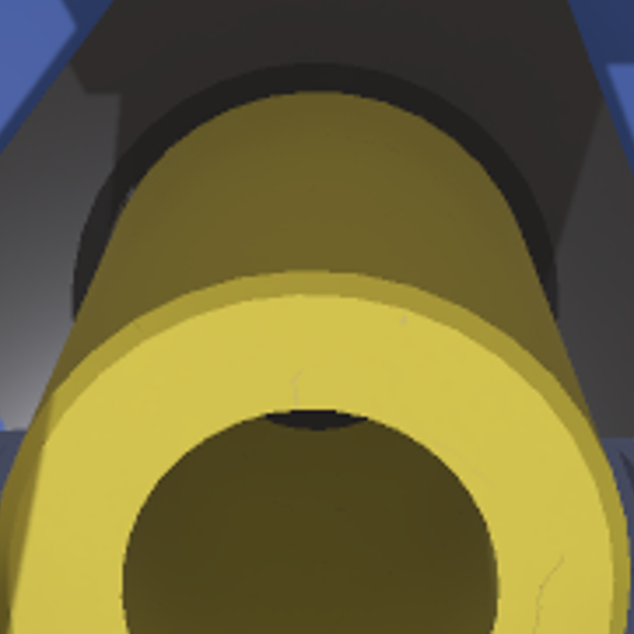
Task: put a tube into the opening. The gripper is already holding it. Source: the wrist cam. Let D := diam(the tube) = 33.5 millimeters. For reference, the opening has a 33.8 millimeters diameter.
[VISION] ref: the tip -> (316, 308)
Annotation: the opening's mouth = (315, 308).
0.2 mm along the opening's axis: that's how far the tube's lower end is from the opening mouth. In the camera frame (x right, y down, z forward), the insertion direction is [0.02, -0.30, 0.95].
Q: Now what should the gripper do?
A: It's lined up and straight, so slide it straight in.
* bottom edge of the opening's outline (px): (314, 514)
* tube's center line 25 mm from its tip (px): (314, 392)
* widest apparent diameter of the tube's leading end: 431 px
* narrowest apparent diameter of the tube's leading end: 418 px
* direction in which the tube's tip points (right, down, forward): [0.02, -0.30, 0.95]
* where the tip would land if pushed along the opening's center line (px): (316, 308)
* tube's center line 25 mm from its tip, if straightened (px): (315, 392)
